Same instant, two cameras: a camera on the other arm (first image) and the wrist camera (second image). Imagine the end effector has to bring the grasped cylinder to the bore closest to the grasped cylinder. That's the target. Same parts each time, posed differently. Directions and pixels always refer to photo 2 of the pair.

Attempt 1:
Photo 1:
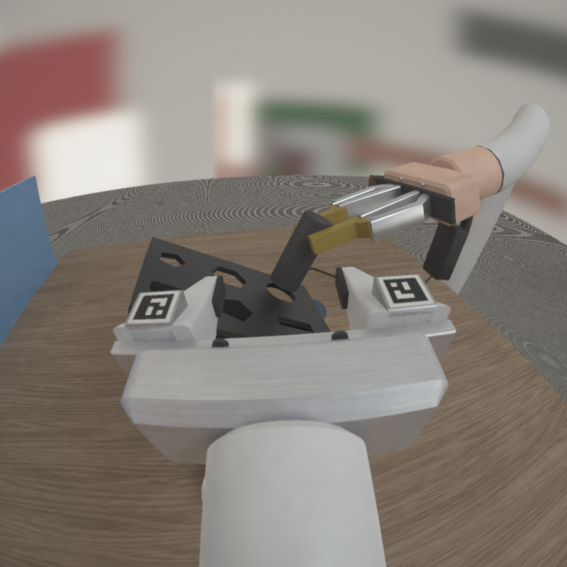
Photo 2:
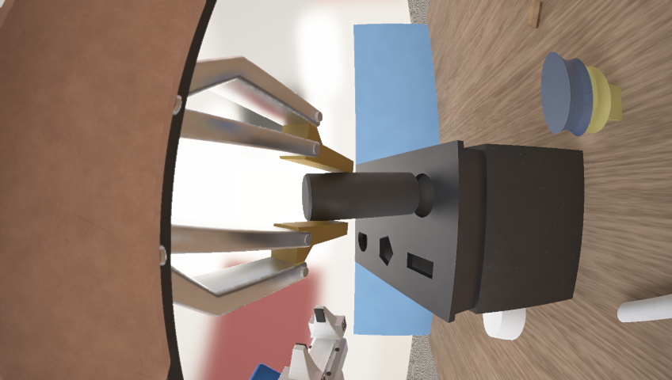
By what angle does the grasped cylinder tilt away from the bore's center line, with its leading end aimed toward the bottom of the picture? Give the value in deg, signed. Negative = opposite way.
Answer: -2
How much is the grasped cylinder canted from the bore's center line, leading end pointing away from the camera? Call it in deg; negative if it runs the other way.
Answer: -1
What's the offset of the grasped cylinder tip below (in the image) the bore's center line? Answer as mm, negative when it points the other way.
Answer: -1.6
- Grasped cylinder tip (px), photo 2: x=409, y=193

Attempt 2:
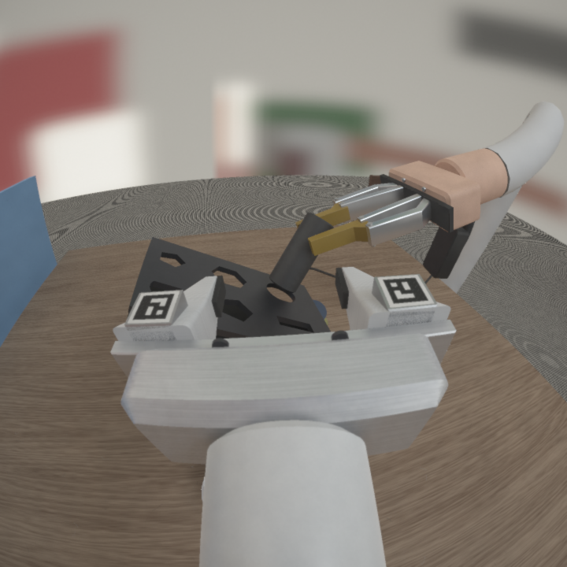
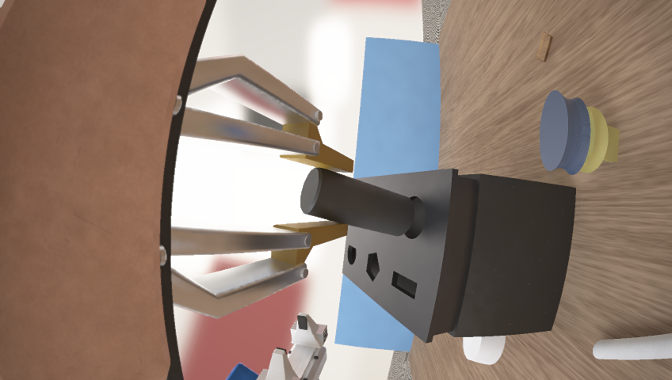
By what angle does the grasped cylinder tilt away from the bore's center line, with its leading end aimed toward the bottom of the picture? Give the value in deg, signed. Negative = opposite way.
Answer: 9
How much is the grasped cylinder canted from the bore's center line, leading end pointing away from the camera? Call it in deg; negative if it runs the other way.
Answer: 8
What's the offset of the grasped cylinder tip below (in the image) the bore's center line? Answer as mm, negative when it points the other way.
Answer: -0.2
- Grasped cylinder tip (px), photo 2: x=401, y=216

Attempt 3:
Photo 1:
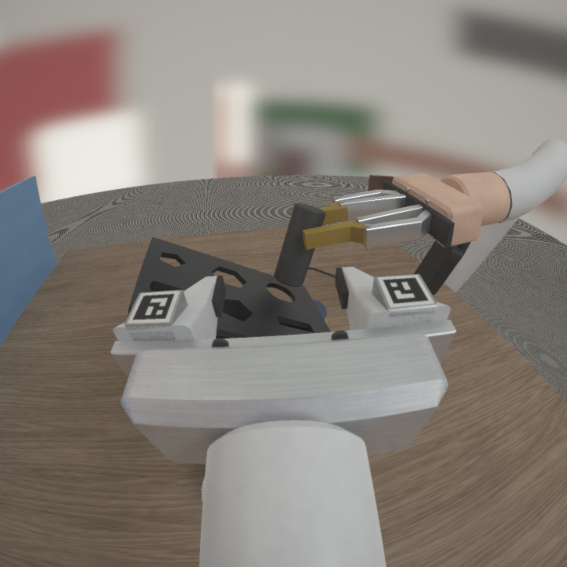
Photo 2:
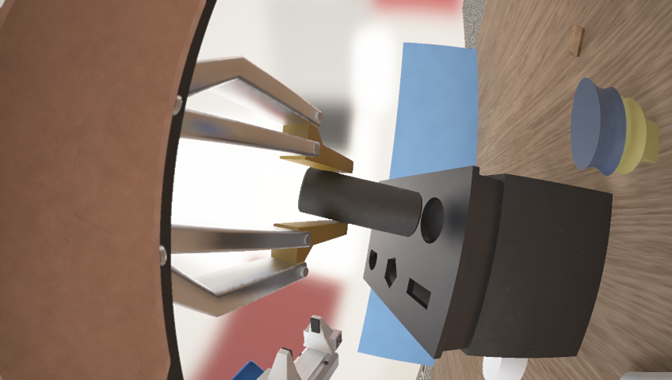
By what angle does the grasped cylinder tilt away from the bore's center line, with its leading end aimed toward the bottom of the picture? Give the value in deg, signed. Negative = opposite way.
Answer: 4
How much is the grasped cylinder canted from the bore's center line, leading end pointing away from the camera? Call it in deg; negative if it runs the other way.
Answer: -10
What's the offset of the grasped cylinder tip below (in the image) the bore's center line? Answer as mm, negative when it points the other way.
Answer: -1.9
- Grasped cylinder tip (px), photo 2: x=414, y=215
